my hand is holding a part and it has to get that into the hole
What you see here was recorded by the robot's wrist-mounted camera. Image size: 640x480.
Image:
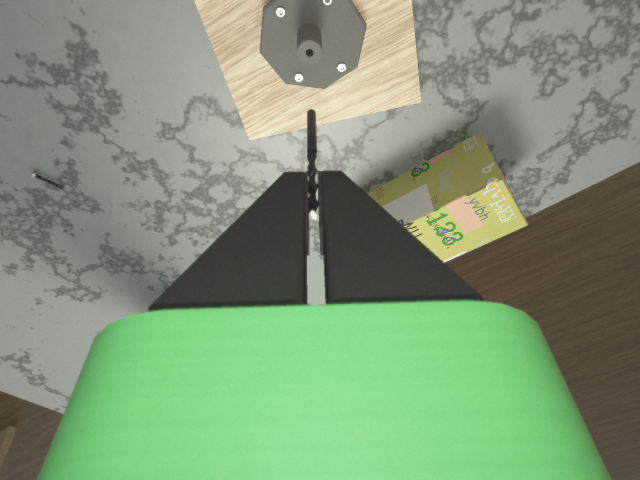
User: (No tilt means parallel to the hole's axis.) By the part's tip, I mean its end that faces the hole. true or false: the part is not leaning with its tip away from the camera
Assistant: false
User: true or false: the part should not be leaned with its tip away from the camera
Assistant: true
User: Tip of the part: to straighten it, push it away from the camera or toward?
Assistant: Toward
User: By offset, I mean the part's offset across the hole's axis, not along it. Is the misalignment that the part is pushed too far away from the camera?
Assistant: No
